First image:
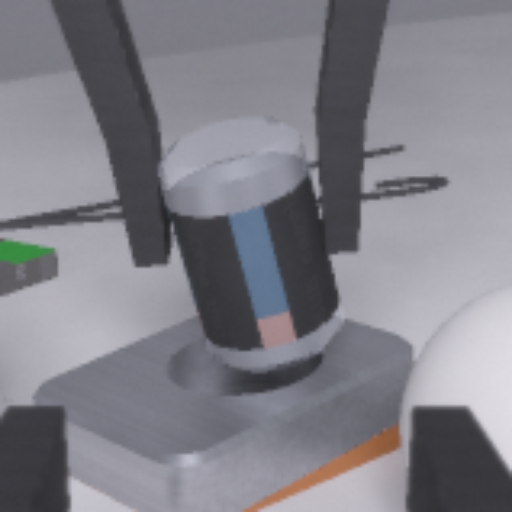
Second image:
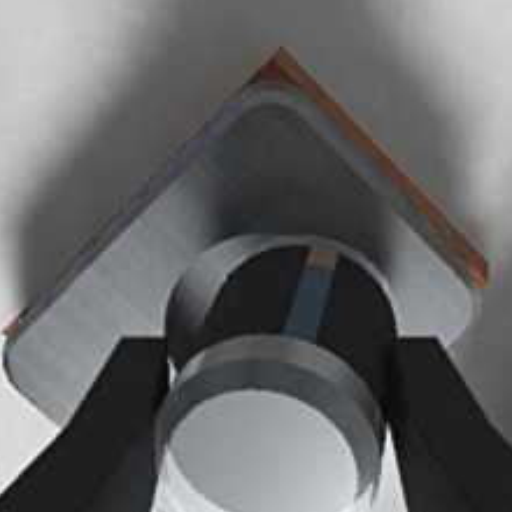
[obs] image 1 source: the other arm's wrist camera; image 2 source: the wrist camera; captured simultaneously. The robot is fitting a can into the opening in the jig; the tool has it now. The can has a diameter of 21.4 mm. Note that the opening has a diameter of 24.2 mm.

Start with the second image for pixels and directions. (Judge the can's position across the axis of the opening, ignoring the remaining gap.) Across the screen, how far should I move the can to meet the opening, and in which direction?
5.3 mm to the left
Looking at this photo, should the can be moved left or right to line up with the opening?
It should be moved left.
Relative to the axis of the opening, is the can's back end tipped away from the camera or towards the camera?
Away
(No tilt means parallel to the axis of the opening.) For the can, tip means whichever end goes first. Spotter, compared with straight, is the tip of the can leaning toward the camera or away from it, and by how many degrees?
Toward the camera, 6.3°
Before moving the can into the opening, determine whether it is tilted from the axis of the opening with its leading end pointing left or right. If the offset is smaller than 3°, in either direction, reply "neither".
Right
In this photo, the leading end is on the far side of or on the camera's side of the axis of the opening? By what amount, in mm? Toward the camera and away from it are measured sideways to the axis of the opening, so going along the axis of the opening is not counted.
2.9 mm to the camera's side
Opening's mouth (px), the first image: (244, 360)
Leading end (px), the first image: (278, 340)
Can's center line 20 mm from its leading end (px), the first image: (247, 225)
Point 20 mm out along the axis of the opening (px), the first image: (231, 237)
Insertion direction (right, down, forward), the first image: [0.09, 0.90, 0.43]
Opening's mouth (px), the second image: (264, 330)
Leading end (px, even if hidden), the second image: (308, 312)
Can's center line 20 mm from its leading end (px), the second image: (283, 397)
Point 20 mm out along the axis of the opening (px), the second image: (259, 398)
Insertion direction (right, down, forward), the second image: [0.01, -0.35, 0.94]
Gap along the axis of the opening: 1.7 mm
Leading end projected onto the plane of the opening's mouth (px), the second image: (308, 308)
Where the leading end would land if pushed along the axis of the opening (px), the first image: (278, 350)
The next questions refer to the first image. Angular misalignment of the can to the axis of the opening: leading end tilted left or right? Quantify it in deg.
8.5° right
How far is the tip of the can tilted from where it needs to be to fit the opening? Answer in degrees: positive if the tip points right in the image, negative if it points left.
+8.5°
